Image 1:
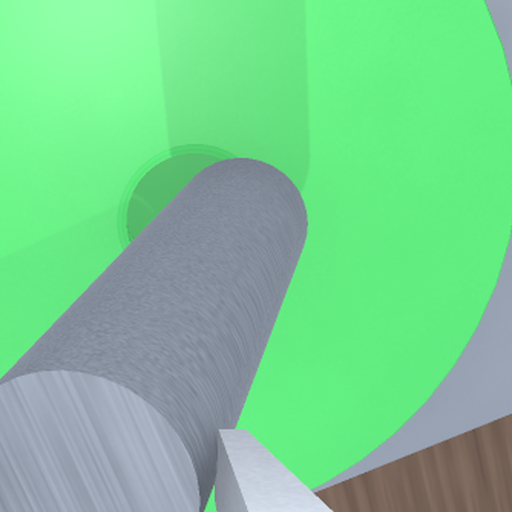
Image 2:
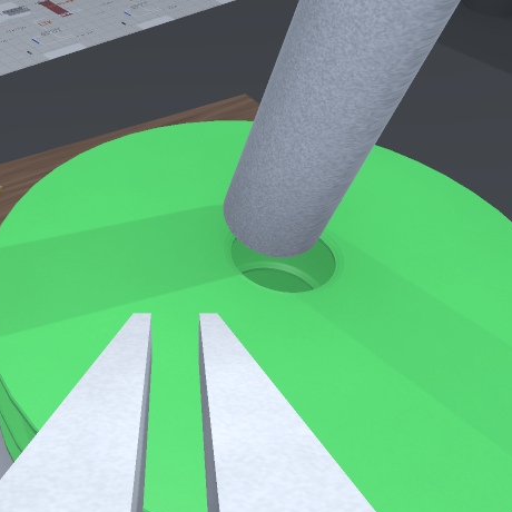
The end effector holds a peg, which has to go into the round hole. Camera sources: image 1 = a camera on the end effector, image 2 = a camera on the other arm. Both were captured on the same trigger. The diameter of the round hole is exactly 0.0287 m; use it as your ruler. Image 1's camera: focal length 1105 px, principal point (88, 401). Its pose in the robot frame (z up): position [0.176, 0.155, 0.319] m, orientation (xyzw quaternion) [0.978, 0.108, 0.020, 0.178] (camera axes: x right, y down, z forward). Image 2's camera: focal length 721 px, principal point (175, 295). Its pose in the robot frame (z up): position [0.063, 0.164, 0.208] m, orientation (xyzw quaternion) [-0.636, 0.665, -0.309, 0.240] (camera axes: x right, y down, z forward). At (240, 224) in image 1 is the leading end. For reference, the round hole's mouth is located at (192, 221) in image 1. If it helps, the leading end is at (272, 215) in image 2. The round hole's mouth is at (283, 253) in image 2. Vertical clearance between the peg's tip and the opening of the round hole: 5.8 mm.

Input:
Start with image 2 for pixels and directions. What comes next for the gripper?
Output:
Swing the peg's rear end 9° left and 12° farther from the camera, pivoting on its leading end. Shift the peg 5.2 mm right and 8.0 mm closer to the camera. Then push it straight in.
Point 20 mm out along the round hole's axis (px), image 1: (201, 241)
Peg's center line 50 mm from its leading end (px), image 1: (198, 291)
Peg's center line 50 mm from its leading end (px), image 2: (340, 74)
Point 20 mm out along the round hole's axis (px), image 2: (297, 193)
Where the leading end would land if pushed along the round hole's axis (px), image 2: (269, 231)
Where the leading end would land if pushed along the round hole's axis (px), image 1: (236, 219)
